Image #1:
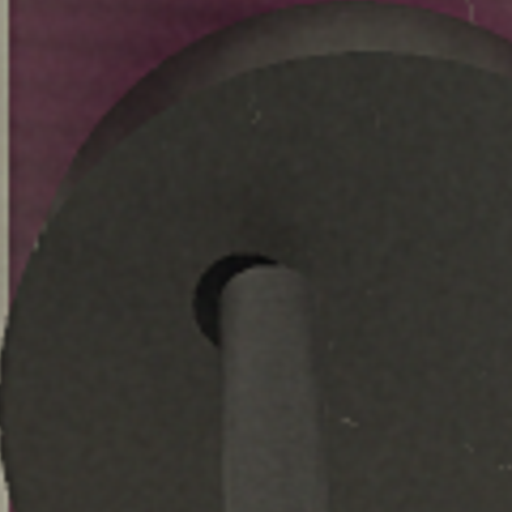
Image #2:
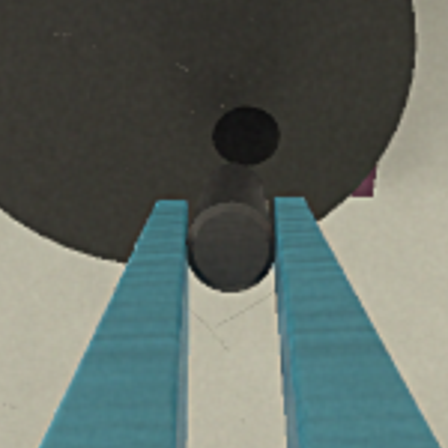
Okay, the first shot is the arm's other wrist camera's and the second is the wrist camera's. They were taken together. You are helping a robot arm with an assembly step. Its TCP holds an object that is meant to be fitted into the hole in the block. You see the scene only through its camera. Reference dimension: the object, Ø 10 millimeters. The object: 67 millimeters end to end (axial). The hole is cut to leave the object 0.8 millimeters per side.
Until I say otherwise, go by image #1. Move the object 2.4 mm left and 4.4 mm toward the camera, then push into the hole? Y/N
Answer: No. That move goes the wrong way. Tilt the object's rear end 25 degrees toward the camera, pivoting on its tip. Shift the object 2.4 mm left and 4.4 mm away from the camera. Then guide it straight in.
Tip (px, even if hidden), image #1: [269, 297]
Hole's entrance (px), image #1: [246, 305]
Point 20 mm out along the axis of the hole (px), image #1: [244, 367]
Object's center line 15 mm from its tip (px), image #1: [273, 404]
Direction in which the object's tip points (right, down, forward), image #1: [-0.05, -0.80, 0.59]
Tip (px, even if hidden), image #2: [233, 193]
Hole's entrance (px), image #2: [246, 136]
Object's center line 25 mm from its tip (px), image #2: [232, 209]
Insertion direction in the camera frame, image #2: [-0.04, -0.47, 0.88]
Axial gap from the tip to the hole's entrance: 11.4 mm
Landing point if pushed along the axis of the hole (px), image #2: [232, 159]
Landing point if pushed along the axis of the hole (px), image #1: [268, 265]
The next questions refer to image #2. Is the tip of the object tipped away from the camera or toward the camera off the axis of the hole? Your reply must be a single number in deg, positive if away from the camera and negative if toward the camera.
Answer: 25
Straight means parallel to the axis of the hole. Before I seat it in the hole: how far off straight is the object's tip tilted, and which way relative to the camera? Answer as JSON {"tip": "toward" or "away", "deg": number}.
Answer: {"tip": "away", "deg": 25}
